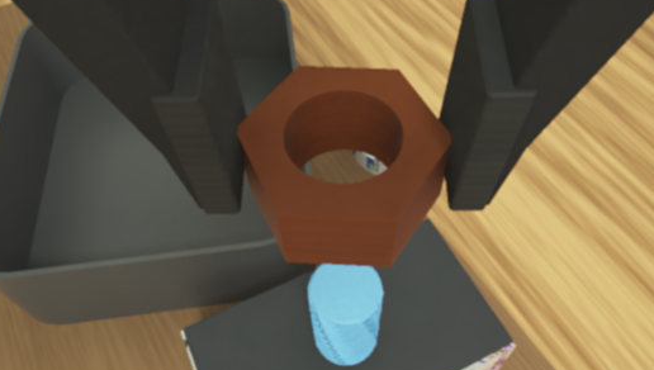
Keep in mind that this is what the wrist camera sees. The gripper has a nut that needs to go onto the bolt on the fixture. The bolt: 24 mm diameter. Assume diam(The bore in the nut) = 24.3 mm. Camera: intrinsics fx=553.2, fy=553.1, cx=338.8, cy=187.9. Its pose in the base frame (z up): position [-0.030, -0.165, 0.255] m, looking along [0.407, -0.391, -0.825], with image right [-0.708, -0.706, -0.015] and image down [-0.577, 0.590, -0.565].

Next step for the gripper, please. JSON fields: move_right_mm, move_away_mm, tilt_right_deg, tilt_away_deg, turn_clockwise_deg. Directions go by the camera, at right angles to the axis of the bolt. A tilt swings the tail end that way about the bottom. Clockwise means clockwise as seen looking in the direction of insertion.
{"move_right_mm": 0.0, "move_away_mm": 0.0, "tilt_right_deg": 0, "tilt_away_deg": 0, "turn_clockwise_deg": 0}
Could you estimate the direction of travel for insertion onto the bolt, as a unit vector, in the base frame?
[0.00, 0.00, -1.00]
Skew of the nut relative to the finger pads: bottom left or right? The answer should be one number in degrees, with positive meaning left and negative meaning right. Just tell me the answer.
0
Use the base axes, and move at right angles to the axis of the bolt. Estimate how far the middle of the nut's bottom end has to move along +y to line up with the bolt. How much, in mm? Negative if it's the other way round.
0.0
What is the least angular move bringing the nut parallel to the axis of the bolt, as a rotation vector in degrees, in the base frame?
[0, 0, 0]
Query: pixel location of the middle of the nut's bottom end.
(344, 190)
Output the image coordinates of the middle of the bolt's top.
(345, 288)
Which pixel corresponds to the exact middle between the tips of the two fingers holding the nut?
(343, 164)
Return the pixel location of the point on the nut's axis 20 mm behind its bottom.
(343, 135)
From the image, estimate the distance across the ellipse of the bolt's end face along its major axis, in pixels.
69 px
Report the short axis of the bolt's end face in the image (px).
64 px
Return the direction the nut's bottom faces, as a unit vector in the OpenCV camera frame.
[0.01, 0.56, 0.83]
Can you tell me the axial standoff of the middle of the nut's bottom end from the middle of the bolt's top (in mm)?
54.4 mm
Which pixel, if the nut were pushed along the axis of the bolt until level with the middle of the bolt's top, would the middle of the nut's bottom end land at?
(345, 288)
